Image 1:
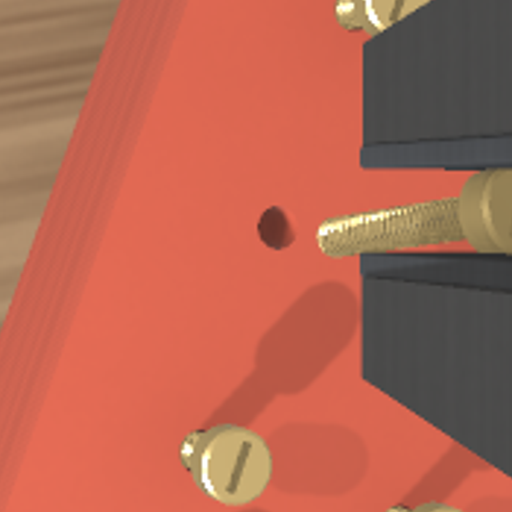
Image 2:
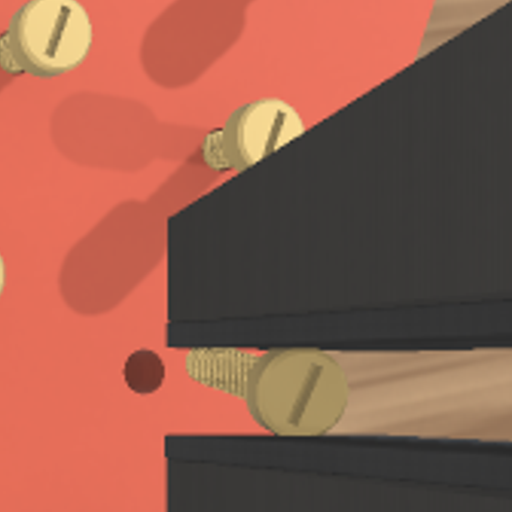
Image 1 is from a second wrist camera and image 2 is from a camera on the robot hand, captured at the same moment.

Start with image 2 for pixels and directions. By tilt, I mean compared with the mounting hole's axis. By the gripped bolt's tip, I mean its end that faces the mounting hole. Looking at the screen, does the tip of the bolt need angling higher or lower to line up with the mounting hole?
Lower
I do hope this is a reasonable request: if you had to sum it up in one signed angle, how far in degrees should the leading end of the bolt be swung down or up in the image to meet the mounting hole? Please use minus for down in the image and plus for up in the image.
-7°
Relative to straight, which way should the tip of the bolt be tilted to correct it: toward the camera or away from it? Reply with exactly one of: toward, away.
toward
